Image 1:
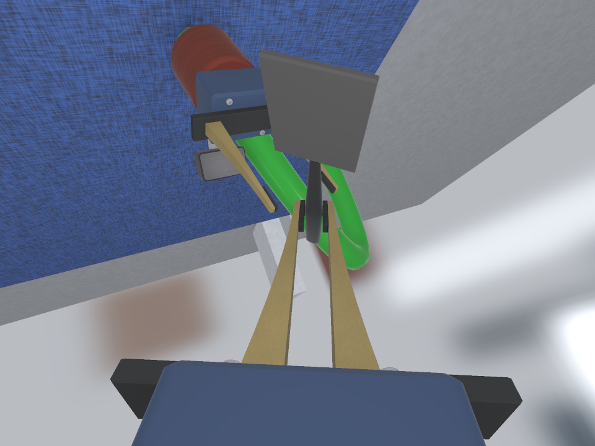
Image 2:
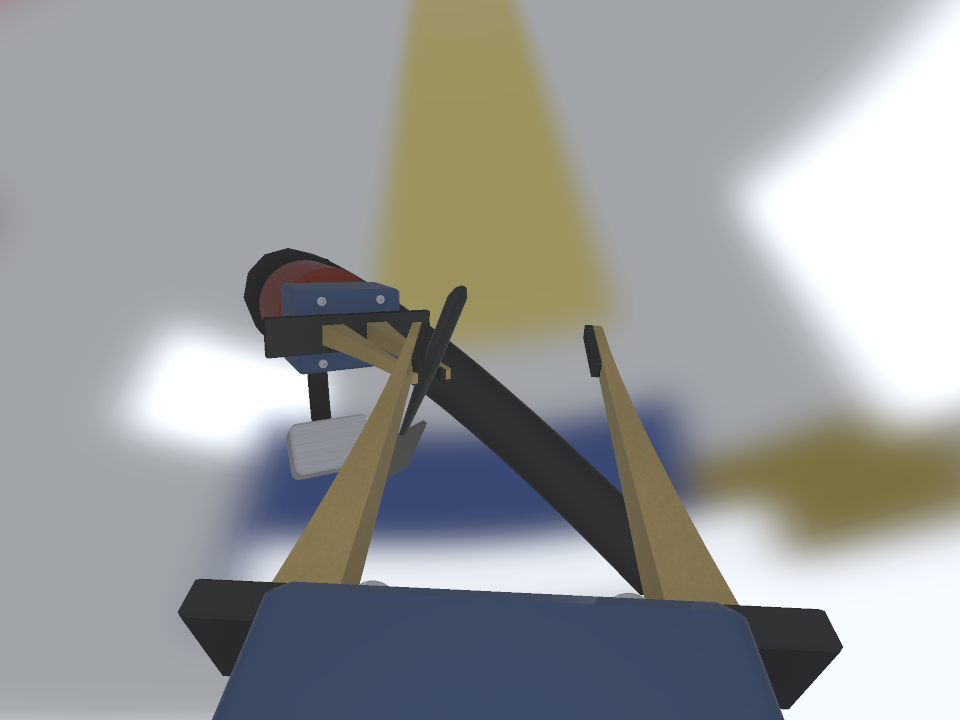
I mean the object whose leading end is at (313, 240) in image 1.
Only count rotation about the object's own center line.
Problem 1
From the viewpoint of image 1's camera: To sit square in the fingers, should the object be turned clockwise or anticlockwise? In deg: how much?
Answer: anticlockwise, 17°

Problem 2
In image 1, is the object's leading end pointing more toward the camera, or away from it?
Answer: away

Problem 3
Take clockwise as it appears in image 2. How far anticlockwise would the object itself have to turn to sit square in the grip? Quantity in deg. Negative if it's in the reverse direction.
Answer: -17
